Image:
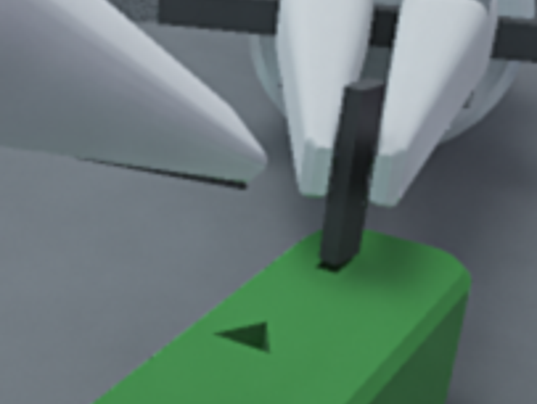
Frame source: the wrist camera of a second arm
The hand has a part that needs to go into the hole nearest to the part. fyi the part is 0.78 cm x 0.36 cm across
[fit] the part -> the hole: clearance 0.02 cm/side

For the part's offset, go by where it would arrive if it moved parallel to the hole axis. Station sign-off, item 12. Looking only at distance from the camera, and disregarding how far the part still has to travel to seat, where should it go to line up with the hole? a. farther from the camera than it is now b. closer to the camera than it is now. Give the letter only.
b
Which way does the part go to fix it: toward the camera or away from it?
Toward the camera, 1.7 mm.
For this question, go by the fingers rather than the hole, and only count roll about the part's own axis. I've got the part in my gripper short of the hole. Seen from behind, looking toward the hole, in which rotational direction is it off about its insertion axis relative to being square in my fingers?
Clockwise
